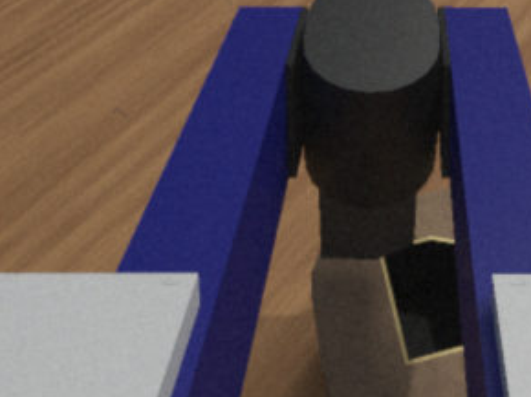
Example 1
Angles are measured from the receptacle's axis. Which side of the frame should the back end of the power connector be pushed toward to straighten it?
Left
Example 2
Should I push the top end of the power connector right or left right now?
Left
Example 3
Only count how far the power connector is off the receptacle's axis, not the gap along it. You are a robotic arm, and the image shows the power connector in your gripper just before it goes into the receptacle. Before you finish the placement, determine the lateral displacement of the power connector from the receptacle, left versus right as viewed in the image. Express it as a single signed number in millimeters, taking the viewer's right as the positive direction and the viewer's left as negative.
-8 mm
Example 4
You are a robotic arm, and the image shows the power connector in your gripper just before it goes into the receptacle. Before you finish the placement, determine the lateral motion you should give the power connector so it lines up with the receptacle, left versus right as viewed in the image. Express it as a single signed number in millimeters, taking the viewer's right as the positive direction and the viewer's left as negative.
+8 mm
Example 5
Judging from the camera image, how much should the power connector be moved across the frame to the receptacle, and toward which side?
8 mm toward the right
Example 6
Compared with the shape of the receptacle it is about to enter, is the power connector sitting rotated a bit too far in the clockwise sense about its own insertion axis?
Yes
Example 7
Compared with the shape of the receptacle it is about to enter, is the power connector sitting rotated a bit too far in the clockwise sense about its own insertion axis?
Yes
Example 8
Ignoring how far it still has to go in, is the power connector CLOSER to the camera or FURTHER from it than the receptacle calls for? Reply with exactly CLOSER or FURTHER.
FURTHER
